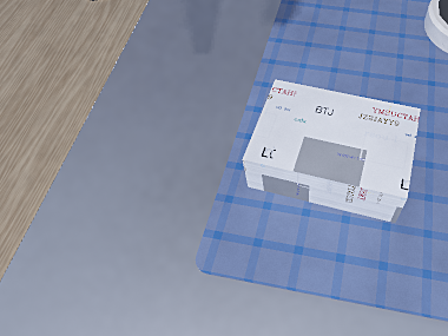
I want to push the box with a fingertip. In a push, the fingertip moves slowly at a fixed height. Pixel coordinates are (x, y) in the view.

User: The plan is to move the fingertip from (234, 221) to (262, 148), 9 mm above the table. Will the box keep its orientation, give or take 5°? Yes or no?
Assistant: No
